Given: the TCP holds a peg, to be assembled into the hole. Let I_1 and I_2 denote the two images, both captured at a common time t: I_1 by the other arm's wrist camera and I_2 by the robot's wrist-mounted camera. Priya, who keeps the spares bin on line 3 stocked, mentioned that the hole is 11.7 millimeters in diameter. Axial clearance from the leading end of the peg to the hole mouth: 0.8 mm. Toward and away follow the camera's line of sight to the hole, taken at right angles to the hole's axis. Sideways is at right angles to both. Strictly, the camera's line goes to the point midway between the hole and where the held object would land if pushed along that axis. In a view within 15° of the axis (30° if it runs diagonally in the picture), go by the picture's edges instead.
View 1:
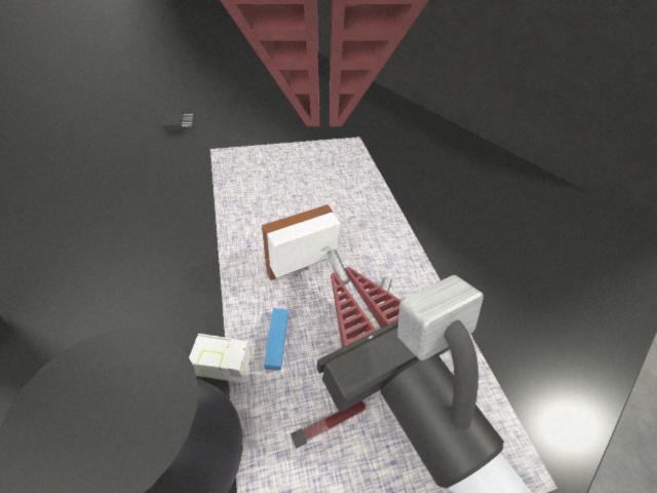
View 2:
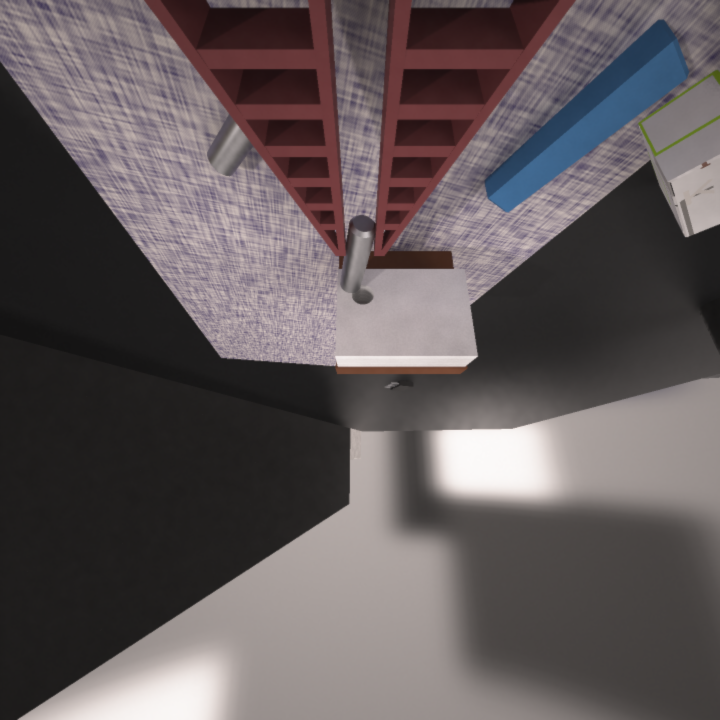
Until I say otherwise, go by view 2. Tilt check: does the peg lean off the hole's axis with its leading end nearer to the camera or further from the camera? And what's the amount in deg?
further, 1 deg

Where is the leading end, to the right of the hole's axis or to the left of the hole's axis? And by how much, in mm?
left, 7 mm

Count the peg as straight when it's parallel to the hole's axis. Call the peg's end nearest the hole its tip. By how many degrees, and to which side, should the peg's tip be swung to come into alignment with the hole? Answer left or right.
9 degrees, right

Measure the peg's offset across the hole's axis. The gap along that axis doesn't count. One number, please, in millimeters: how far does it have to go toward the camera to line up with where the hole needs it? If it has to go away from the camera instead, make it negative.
+5 mm

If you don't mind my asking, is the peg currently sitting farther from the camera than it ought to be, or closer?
farther
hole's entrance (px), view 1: x=325, y=250
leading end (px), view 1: x=330, y=251
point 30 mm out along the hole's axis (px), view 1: x=339, y=271
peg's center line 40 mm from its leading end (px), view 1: x=344, y=281
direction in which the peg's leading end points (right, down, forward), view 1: [-0.33, -0.74, 0.58]
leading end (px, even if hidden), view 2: x=350, y=285
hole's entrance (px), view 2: x=362, y=294
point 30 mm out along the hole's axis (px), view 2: x=363, y=254
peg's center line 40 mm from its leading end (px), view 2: x=362, y=226
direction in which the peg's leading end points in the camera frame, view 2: [-0.16, 0.31, 0.94]
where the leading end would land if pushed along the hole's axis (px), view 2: x=350, y=286
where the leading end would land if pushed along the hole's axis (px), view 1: x=330, y=251

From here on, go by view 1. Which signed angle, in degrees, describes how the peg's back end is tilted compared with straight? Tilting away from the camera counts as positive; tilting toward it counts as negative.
-4°
